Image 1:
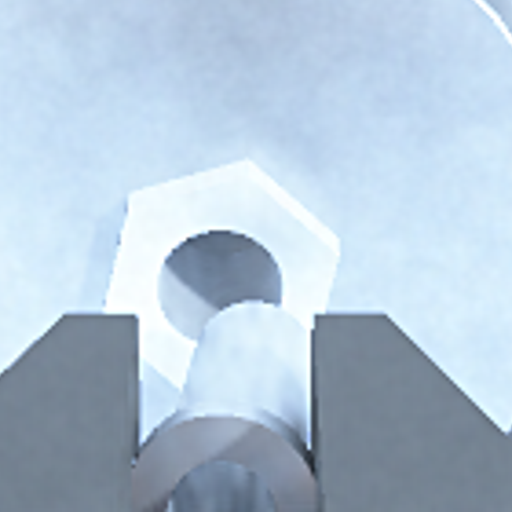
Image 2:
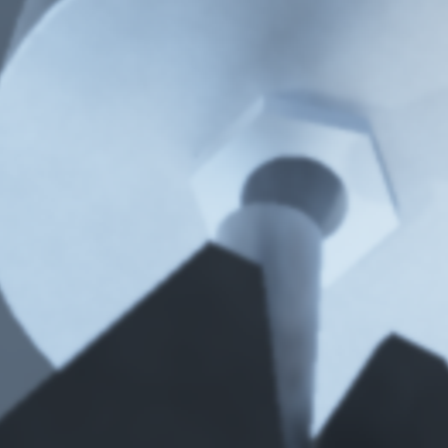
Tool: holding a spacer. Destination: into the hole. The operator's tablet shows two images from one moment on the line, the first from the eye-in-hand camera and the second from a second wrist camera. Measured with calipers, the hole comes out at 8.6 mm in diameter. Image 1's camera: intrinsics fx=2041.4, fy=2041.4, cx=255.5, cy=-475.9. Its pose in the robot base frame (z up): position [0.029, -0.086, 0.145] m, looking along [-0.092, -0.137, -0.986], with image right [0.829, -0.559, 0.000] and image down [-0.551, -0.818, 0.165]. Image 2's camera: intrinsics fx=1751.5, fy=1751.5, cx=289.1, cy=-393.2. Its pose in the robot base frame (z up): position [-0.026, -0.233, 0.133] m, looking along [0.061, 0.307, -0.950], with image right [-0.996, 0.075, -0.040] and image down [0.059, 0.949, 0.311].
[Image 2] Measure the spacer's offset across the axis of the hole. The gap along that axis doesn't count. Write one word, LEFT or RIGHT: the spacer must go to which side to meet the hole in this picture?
RIGHT
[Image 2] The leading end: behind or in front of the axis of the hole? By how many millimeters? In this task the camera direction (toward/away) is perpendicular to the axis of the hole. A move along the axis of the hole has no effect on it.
2 mm in front
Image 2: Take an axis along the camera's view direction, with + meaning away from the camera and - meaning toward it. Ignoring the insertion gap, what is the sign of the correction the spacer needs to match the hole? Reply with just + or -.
+
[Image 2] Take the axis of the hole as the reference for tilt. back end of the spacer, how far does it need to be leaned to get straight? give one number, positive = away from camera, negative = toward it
-12°
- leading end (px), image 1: (255, 365)
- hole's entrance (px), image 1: (219, 289)
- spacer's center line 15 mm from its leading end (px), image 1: (233, 465)
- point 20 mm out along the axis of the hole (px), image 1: (213, 471)
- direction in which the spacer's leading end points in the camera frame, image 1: [0.08, 0.03, 1.00]
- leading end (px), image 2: (268, 241)
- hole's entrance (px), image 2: (294, 201)
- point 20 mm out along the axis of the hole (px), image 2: (283, 388)
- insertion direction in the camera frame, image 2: [0.04, -0.31, 0.95]
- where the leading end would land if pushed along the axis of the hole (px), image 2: (273, 178)
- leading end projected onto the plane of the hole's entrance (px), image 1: (255, 302)
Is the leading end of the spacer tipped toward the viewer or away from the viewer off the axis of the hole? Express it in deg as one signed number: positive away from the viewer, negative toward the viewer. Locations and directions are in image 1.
+11
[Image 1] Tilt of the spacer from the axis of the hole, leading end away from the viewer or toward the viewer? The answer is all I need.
away
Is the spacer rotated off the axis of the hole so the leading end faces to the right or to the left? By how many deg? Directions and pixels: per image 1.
5° right
